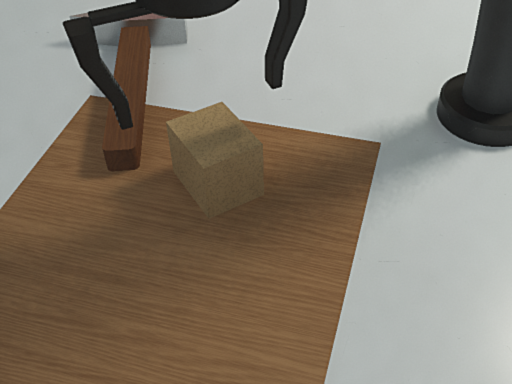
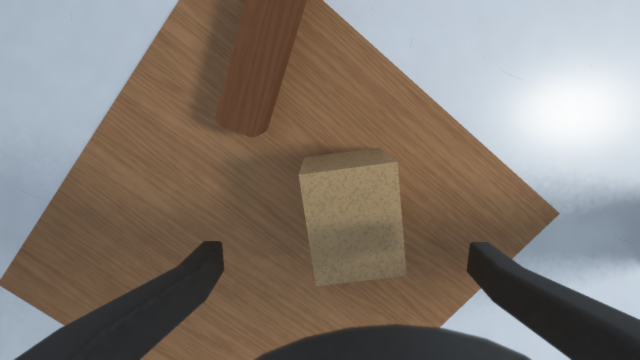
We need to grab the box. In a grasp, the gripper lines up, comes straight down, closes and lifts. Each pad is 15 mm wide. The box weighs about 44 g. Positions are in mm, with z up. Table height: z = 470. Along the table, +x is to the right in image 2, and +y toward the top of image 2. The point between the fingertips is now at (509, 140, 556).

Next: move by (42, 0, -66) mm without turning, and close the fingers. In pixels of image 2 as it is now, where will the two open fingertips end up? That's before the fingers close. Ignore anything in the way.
(319, 208) and (487, 208)

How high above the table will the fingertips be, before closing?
20 mm

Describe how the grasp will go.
A finger hits the box on the way in.

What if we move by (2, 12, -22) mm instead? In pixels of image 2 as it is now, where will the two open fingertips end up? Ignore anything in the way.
(238, 212) and (453, 213)

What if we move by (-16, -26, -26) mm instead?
(212, 277) and (411, 278)

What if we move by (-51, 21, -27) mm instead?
(137, 194) and (347, 194)

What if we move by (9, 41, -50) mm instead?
(261, 148) and (452, 148)

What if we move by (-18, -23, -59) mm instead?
(226, 246) and (394, 247)

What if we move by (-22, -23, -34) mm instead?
(205, 266) and (397, 267)

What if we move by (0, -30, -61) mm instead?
(255, 254) and (420, 255)
